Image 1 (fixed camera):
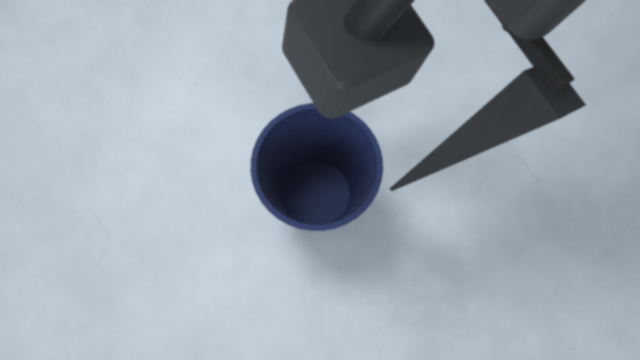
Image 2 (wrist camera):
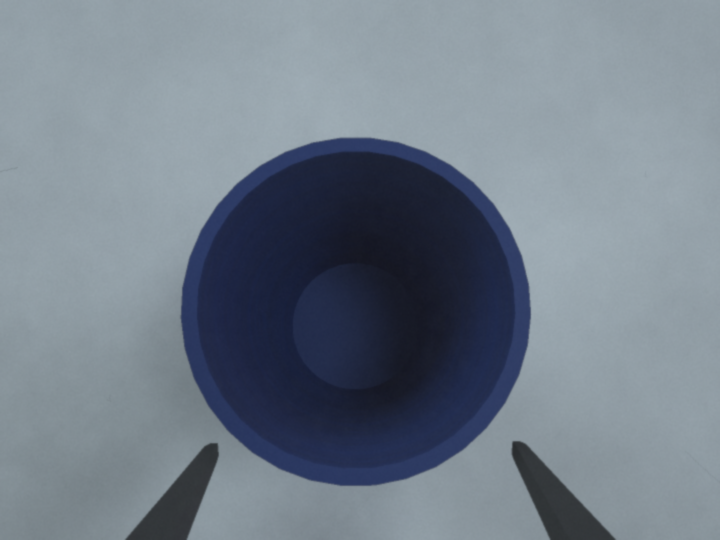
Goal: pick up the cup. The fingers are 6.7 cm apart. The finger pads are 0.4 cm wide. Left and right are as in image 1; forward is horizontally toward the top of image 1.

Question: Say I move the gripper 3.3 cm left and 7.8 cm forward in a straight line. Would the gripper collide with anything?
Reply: Yes
